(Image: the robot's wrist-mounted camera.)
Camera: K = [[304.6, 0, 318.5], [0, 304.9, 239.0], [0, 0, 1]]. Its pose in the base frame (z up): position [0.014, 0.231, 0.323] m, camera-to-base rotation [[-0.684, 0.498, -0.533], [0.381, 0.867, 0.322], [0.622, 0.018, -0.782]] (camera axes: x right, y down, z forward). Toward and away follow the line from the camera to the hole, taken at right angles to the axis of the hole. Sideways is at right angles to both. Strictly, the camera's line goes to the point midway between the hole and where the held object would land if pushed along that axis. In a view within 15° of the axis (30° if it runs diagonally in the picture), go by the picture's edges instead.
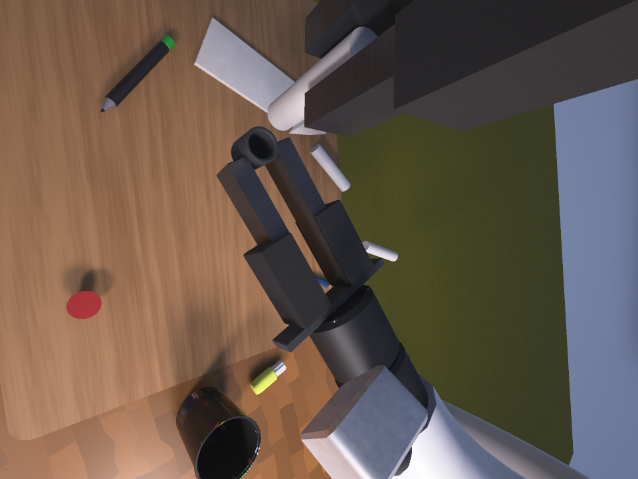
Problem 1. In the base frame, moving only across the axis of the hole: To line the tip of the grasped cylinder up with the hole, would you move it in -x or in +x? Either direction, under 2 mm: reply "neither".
+x
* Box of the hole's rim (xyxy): [250, 130, 274, 158]
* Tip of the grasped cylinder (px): (280, 115)
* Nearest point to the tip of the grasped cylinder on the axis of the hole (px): (278, 134)
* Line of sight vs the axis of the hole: 32°
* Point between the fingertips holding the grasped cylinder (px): (327, 81)
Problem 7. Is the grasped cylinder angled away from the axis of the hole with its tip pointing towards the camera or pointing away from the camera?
Away
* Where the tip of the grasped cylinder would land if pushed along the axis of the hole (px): (265, 127)
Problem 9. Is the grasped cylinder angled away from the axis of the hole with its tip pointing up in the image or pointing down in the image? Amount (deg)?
0°
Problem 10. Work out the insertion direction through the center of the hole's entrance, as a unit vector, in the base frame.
[-0.01, 0.06, -1.00]
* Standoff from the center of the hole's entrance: 19 mm
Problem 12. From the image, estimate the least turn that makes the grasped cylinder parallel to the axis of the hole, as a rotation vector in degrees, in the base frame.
[1, -5, 0]
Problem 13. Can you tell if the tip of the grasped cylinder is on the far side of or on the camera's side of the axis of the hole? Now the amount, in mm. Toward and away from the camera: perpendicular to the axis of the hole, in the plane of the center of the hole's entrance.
Far side, 9 mm
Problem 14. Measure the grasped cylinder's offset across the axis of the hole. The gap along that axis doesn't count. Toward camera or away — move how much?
9 mm toward the camera.
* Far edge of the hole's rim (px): (272, 137)
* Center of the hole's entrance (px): (262, 144)
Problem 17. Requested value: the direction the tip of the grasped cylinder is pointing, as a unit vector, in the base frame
[-0.10, 0.05, -0.99]
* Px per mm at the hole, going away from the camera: 1.4
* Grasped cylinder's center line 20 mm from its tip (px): (298, 103)
